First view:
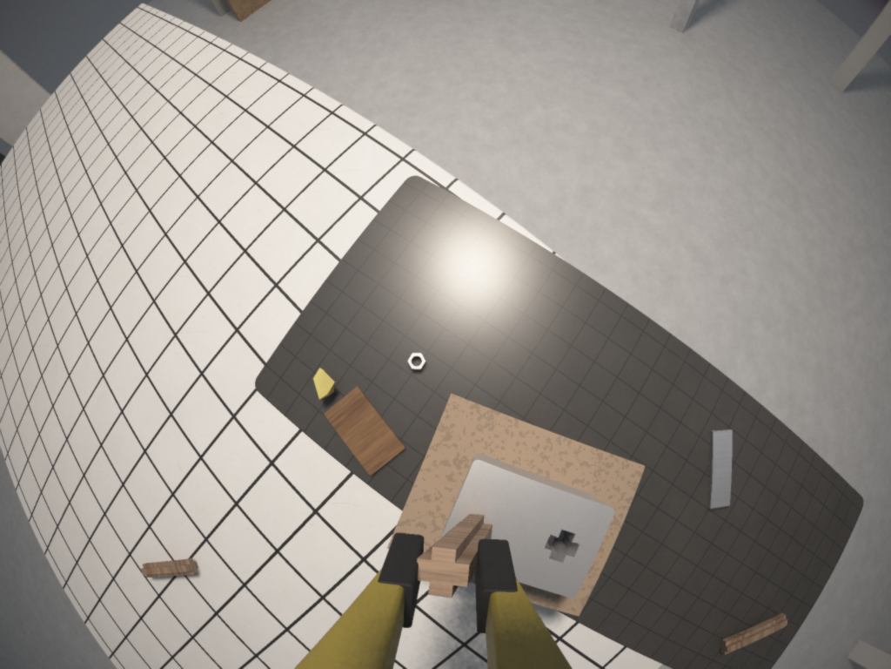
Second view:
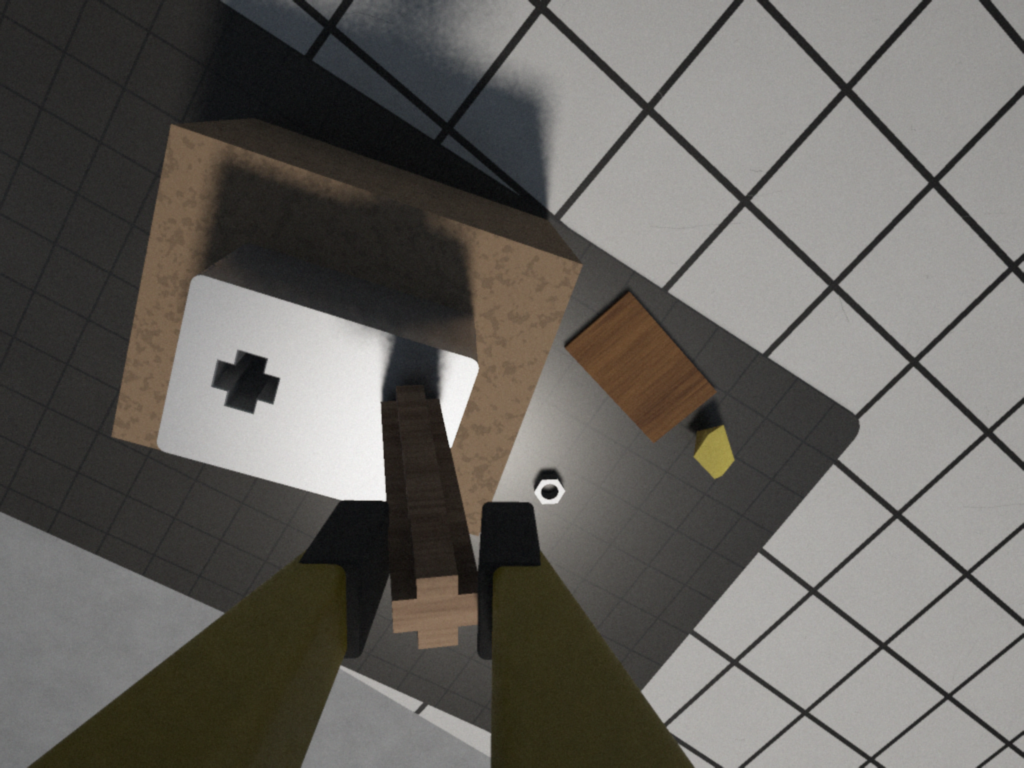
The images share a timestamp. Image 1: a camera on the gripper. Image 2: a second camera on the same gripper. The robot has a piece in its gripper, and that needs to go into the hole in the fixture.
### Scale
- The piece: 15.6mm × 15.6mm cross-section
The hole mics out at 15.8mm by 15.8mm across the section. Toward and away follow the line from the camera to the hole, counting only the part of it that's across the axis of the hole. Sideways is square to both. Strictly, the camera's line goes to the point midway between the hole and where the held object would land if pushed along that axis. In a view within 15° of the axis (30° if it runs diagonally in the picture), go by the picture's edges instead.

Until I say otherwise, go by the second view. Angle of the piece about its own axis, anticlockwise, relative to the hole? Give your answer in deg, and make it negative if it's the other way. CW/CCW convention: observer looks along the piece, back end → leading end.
18

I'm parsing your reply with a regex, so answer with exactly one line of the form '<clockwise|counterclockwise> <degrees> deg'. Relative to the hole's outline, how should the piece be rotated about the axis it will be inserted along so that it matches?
clockwise 18 deg

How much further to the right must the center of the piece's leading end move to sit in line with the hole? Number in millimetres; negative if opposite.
-42

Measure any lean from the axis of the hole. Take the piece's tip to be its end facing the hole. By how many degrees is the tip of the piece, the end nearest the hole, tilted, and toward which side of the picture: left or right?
8° to the left

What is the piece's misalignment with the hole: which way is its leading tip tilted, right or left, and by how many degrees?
Left, 8 degrees

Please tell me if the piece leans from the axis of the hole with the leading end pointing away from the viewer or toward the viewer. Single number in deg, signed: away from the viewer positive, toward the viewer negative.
-1

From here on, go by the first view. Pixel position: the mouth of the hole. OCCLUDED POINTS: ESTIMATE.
(562, 546)

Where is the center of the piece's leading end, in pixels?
(475, 530)

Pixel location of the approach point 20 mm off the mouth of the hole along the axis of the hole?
(570, 559)

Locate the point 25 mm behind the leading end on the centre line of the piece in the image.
(467, 539)

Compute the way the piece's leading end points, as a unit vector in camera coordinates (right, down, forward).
[0.20, 0.28, 0.94]

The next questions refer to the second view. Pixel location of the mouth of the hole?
(245, 382)

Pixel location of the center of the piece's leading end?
(410, 412)

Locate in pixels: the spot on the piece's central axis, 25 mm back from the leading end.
(416, 459)

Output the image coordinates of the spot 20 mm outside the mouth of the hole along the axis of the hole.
(223, 411)

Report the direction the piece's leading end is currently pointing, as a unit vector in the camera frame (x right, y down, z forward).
[-0.17, -0.42, 0.89]

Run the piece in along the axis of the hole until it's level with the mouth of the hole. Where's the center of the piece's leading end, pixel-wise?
(410, 408)

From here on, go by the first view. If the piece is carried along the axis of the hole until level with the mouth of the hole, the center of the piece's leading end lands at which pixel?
(475, 528)
